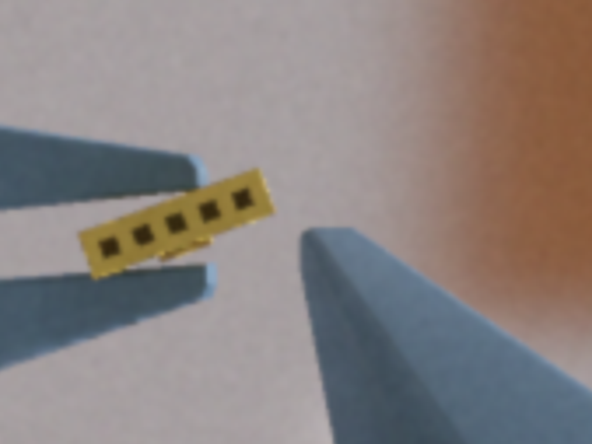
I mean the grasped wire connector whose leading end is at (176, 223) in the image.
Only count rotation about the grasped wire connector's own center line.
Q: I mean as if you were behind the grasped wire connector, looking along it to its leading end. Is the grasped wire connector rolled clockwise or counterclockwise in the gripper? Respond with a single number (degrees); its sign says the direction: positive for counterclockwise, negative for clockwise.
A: -15
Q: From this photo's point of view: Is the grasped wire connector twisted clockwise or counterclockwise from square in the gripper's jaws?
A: counterclockwise
